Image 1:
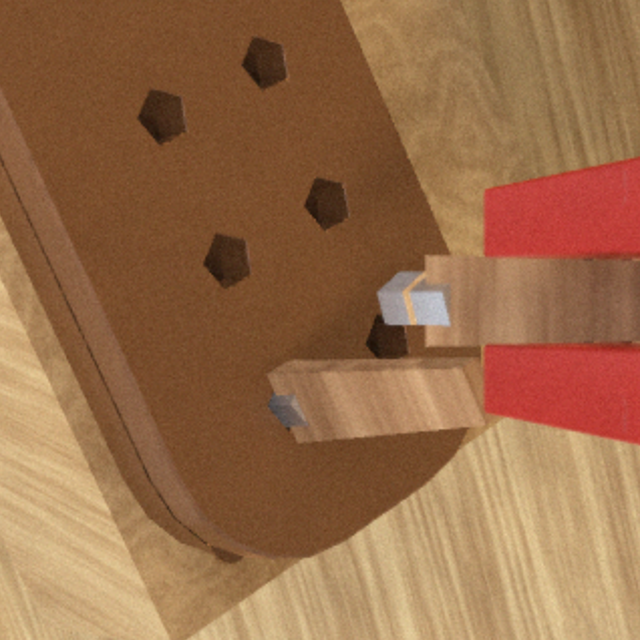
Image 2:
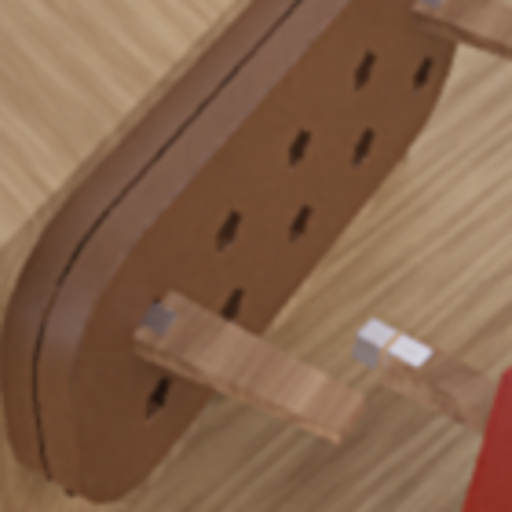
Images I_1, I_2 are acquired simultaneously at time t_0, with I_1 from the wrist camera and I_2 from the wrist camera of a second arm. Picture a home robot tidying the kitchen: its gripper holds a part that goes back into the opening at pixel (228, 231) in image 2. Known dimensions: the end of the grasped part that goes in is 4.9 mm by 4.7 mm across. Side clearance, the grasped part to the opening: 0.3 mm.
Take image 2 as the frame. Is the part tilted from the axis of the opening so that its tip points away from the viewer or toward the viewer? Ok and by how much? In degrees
4 degrees away
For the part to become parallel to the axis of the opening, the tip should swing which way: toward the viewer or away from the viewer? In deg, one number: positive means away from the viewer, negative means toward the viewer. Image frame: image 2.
-4
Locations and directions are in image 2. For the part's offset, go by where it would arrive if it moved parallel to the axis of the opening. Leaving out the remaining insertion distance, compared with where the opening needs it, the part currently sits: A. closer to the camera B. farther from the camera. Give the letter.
A
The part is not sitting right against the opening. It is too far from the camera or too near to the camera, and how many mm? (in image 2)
Too near to the camera, by 4.4 mm.
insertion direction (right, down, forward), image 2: [-0.86, -0.33, 0.38]
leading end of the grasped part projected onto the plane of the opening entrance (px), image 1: x=247, y=320
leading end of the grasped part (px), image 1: x=397, y=300
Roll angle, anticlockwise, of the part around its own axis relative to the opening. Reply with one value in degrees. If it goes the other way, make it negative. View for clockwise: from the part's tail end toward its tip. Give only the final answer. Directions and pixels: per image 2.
-26
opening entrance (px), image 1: x=228, y=260
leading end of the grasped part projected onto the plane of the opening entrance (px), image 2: x=199, y=260
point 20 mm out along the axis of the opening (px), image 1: x=356, y=236
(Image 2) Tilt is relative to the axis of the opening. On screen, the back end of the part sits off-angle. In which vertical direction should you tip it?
Up
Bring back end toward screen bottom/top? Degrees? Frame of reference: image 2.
Toward screen top, 3°
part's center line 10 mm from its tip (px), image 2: x=435, y=378
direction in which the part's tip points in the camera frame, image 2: [-0.82, -0.35, 0.45]
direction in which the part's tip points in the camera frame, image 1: [-0.44, 0.00, 0.90]
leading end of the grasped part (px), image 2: x=363, y=339
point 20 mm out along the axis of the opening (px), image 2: x=370, y=298
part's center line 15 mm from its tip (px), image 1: x=521, y=300
